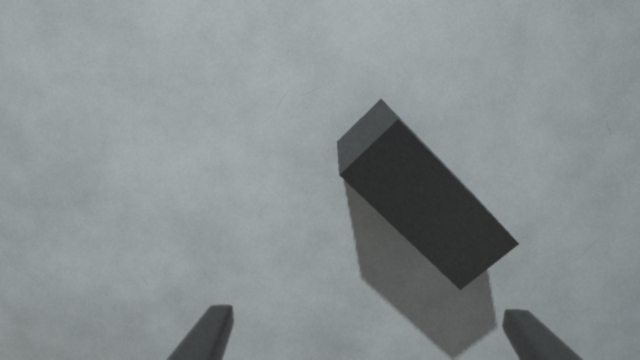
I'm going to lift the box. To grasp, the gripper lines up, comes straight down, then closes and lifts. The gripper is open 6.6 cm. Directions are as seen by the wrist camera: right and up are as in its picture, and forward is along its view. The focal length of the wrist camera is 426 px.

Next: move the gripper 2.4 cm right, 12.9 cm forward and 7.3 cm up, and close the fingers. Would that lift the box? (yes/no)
no
